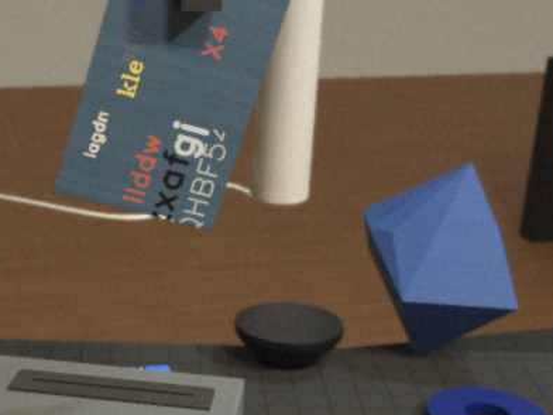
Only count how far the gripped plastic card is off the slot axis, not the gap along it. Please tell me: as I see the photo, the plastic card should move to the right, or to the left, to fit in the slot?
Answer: To the left
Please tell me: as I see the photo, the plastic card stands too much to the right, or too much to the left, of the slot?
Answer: Too much to the right
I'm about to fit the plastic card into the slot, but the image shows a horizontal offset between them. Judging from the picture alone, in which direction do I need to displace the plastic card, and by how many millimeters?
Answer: Left, 7 mm.
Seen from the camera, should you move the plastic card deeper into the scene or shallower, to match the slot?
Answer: Shallower
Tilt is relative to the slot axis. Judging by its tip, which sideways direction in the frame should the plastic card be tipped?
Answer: Right
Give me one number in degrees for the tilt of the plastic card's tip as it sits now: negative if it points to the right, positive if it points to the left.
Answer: +16.2°
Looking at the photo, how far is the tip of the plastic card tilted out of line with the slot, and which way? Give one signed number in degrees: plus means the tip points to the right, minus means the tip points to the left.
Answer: -16.2°
